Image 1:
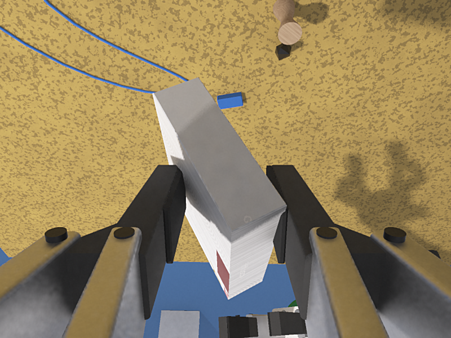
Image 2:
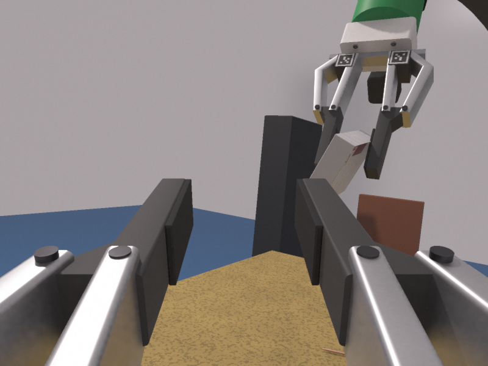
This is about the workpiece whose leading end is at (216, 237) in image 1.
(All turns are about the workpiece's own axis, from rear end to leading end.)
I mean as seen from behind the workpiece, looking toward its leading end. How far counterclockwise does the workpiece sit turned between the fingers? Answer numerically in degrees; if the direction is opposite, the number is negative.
+27.6
